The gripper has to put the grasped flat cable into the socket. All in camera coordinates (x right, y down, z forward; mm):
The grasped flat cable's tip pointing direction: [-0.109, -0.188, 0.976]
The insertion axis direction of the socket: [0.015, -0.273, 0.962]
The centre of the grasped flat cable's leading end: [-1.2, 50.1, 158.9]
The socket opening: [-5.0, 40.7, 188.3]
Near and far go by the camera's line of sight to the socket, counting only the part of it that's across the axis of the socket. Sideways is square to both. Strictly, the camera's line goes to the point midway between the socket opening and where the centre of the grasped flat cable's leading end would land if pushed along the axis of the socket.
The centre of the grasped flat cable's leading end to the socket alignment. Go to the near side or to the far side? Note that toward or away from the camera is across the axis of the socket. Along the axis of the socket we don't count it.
near side
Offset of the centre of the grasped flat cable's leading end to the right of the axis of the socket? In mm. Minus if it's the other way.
4.3
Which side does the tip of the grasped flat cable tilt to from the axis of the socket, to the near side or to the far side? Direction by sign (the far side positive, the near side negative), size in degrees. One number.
5.3
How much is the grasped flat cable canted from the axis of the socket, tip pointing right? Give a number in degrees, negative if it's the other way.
-6.8
